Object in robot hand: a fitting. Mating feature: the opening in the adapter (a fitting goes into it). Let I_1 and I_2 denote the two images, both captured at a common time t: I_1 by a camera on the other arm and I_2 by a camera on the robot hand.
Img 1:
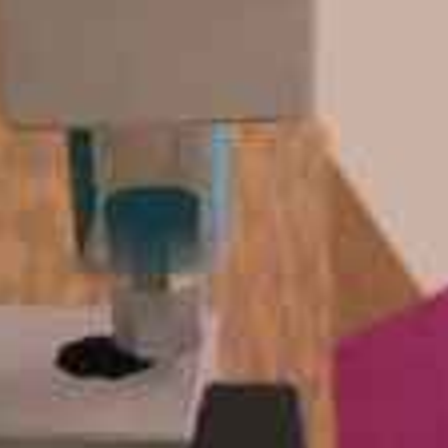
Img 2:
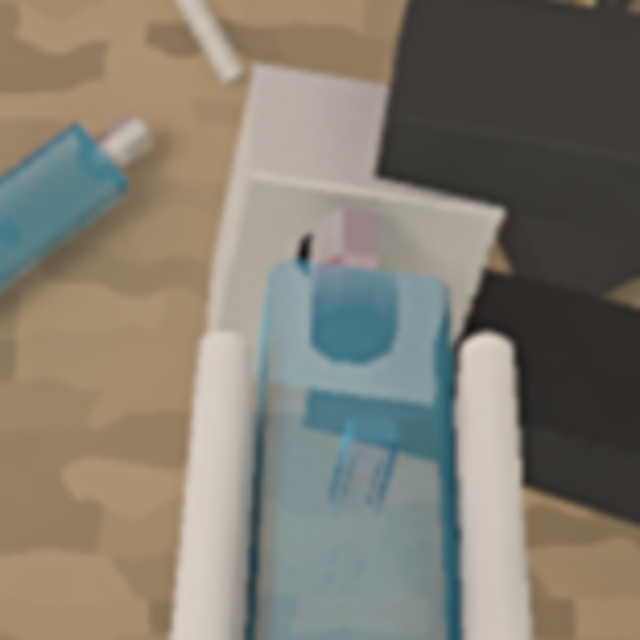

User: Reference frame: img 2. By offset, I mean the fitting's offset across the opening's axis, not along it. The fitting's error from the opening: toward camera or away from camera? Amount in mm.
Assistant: Toward camera, 4.7 mm.
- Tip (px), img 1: (159, 339)
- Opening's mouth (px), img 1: (105, 356)
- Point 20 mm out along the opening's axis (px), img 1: (89, 133)
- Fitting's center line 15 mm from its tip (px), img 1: (151, 173)
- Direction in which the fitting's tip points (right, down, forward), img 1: [-0.02, 0.85, 0.53]
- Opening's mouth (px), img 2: (341, 258)
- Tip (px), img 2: (353, 236)
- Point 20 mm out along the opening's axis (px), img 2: (339, 418)
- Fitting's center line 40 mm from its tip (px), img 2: (353, 595)
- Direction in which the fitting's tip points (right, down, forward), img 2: [-0.01, -0.71, 0.70]
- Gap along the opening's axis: 1.8 mm
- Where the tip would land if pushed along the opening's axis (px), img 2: (353, 222)
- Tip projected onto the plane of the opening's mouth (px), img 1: (160, 358)

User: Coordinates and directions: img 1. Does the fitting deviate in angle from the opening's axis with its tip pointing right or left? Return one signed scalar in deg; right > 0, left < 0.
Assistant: 0.0

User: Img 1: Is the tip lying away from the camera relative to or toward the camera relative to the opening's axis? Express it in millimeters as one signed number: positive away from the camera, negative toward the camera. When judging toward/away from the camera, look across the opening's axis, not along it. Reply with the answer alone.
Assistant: -0.9

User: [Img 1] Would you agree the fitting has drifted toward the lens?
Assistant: Yes
